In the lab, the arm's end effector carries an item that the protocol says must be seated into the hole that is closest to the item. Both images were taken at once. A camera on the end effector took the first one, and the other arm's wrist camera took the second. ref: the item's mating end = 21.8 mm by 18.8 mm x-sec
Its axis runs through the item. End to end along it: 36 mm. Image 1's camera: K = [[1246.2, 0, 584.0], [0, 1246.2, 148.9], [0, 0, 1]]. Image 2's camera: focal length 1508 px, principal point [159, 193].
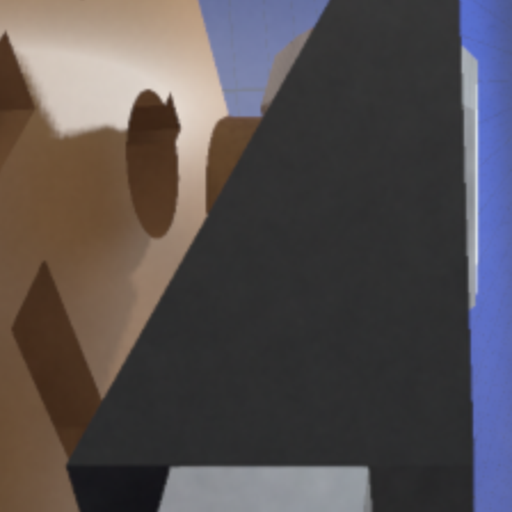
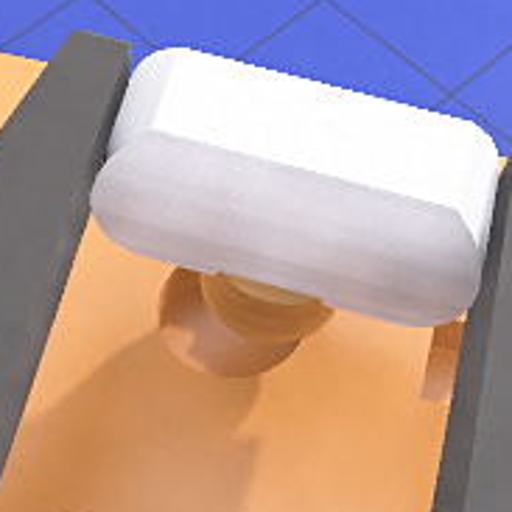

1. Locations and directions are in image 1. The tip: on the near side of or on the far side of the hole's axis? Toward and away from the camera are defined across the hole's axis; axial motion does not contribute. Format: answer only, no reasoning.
Far side

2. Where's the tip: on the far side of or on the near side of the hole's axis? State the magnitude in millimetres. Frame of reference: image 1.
Far side, 3.6 mm

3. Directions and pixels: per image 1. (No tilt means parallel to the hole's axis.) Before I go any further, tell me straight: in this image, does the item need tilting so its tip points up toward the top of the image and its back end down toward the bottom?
No

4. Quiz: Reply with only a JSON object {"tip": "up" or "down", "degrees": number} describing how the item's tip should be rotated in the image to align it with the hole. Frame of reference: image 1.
{"tip": "down", "degrees": 4.7}

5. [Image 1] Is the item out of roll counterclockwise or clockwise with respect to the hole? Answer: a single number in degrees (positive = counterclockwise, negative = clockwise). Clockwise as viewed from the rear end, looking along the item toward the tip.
1.0

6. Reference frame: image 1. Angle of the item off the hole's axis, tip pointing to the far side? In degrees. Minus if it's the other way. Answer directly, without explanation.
-3.8

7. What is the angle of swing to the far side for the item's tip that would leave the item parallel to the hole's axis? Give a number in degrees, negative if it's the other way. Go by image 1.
3.8
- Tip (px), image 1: [220, 183]
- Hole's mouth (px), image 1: [154, 164]
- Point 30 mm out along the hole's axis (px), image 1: [373, 149]
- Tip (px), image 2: [269, 282]
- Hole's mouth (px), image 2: [232, 310]
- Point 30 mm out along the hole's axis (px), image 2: [236, 185]
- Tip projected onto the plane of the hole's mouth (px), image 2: [267, 312]
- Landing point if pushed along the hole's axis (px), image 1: [164, 186]
